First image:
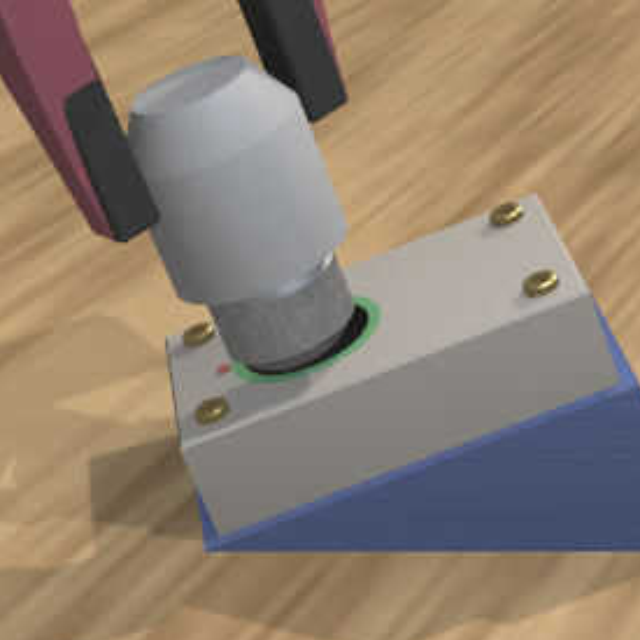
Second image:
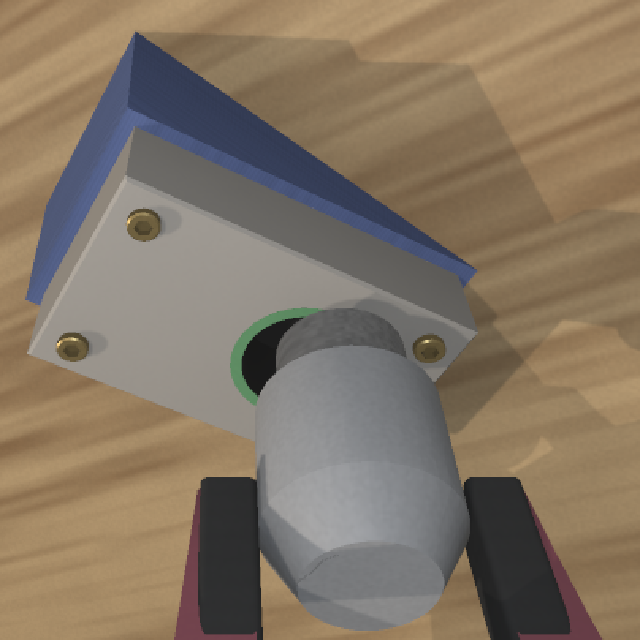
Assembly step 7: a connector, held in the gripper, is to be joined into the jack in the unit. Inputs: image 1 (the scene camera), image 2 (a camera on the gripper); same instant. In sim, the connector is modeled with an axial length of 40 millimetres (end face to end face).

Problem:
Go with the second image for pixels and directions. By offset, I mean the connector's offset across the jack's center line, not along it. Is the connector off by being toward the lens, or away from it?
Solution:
Toward the lens, 6.4 mm.
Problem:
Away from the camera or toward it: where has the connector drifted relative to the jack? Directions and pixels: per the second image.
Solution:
Toward it
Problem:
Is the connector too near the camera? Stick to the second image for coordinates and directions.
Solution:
Yes
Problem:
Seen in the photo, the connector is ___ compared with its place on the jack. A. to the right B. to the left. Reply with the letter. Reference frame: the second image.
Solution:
A
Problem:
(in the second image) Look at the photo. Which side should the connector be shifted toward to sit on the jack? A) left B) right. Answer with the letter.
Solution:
A
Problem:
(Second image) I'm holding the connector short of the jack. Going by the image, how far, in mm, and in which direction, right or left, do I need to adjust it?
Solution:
5.7 mm, left
